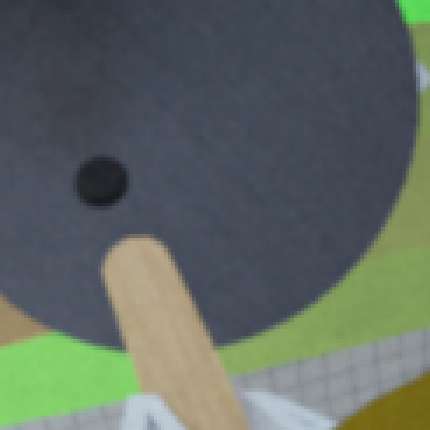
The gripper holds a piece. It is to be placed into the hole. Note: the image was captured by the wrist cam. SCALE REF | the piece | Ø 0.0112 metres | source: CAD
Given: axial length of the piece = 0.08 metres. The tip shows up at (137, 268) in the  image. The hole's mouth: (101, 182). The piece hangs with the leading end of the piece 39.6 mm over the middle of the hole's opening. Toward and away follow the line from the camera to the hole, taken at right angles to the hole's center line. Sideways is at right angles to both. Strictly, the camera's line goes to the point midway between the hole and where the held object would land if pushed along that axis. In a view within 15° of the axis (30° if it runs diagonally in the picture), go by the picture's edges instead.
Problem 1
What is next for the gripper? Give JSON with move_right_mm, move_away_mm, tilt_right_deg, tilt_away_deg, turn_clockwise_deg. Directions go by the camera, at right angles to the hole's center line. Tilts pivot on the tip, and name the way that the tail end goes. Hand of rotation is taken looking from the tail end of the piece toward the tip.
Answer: {"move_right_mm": 0.0, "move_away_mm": -0.1, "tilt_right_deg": 0, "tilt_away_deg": 0, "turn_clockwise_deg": 0}
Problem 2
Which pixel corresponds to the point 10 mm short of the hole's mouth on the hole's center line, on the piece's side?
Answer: (109, 200)
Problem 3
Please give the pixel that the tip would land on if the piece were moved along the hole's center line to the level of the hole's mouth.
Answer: (101, 182)
